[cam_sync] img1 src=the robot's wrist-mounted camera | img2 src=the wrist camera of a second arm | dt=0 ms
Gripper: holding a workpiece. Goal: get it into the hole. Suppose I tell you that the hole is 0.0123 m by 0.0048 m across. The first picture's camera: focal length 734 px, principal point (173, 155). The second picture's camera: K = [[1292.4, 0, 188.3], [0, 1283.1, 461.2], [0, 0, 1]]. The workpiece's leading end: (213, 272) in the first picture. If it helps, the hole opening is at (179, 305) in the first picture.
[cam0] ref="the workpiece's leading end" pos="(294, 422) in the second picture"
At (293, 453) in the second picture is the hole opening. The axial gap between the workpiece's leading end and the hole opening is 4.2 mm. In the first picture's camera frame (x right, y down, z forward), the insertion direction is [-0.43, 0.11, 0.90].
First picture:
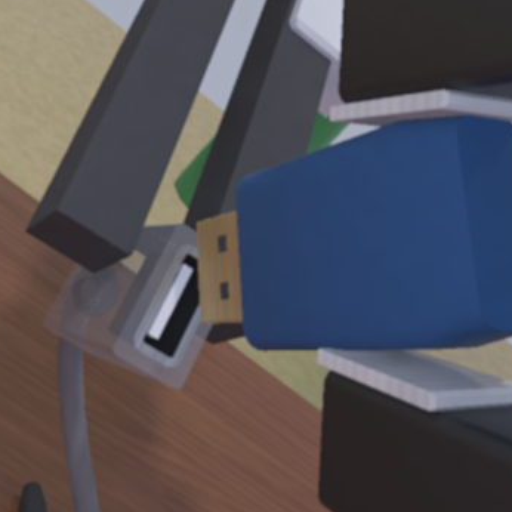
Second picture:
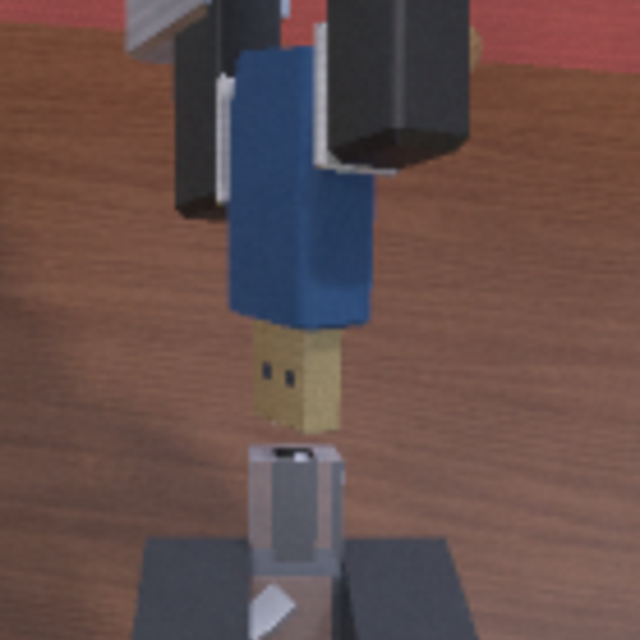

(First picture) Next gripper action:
Swing the workpiece's tail end 8° down in the image and 3° toward the camera, pivoting on its tip. Roll it 28° clockwise, as seen from its tail end. Move the workpiece 4 mm down in the image and 2 mm toward the camera. Then guide it straight in.
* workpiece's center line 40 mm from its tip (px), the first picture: (496, 221)
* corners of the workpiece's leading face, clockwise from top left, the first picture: (195, 222), (226, 223), (231, 322), (199, 323)
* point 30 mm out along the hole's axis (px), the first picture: (328, 331)
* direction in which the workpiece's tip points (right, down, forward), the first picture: [-0.48, 0.23, 0.85]
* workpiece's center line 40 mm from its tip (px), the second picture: (301, 57)
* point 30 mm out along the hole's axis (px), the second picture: (295, 197)
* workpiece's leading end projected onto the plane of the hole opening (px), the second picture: (294, 458)
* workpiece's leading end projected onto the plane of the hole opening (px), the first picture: (197, 271)
